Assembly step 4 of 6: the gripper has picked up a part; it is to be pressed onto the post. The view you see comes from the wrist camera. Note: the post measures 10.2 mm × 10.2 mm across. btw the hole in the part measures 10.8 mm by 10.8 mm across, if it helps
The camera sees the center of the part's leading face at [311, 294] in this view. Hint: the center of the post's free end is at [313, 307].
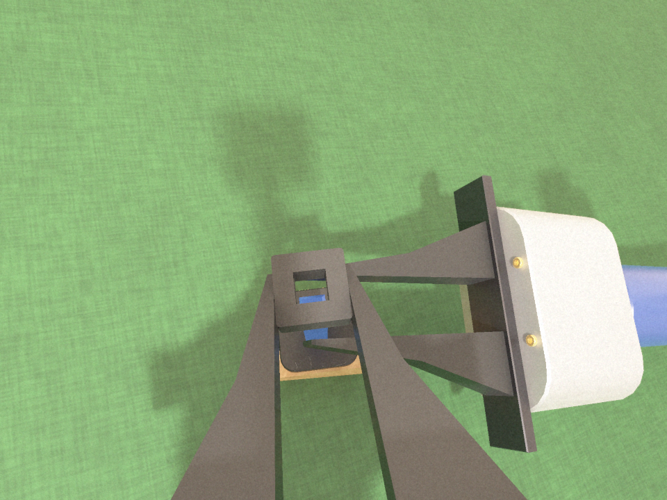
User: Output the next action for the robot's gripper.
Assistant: It's lined up and straight, so push it straight on.
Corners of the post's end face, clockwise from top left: [302, 299], [322, 296], [324, 316], [304, 318]
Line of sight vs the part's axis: 15 degrees
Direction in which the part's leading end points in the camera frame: [-0.01, 0.36, 0.93]
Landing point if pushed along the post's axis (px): [313, 307]
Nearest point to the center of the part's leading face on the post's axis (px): [311, 294]
